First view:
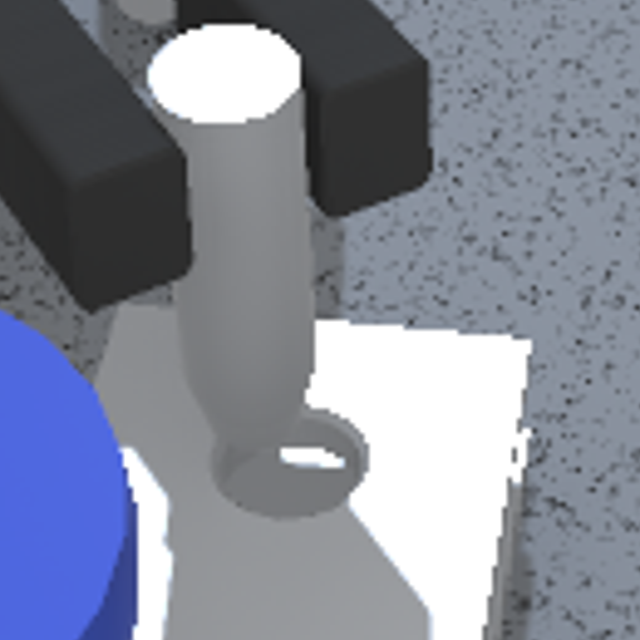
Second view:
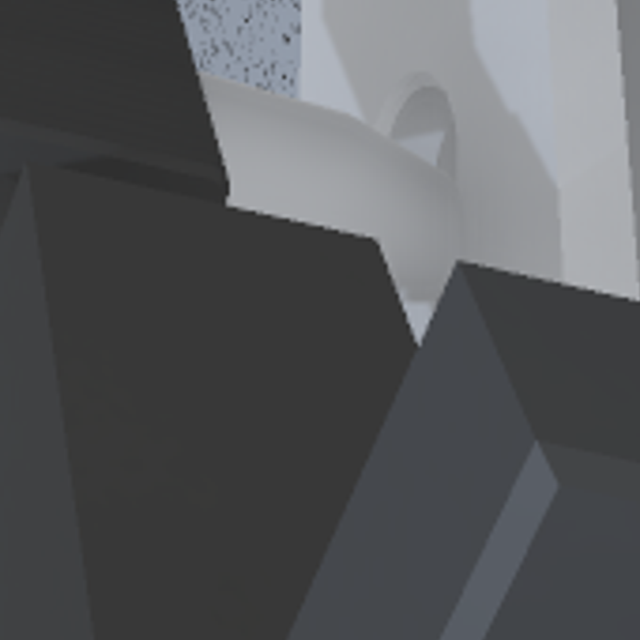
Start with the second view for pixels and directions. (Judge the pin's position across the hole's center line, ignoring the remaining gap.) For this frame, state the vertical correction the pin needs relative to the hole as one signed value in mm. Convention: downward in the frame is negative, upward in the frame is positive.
+3.5 mm

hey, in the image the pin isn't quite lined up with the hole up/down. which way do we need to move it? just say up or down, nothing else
up

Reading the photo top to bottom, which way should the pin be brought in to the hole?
Toward the top

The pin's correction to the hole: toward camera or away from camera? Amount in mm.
Away from camera, 5.5 mm.

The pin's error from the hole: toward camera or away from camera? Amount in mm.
Toward camera, 5.5 mm.

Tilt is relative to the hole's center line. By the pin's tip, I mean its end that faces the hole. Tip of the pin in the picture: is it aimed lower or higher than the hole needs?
lower
